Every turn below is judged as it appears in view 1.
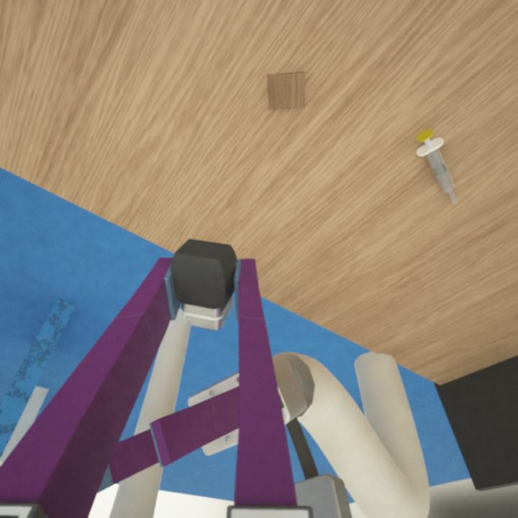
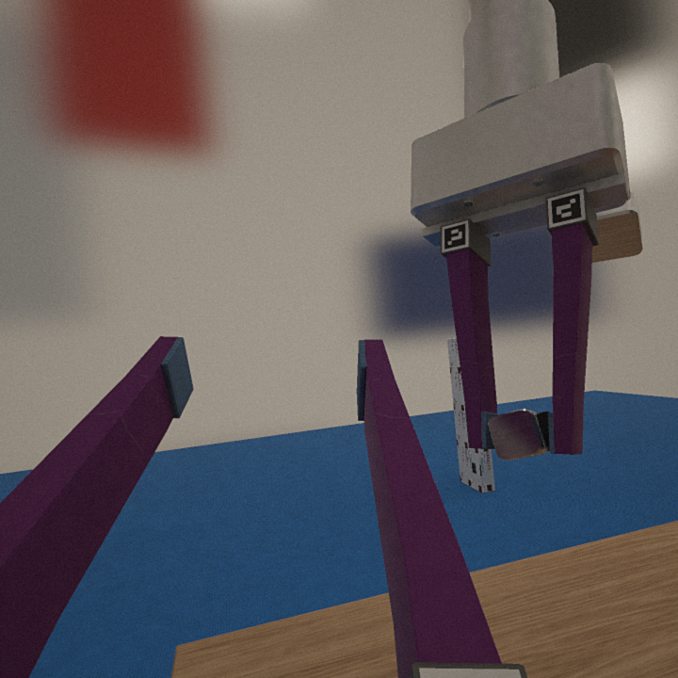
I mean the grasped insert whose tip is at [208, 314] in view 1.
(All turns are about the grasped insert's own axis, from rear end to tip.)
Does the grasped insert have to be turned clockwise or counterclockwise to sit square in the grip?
counterclockwise
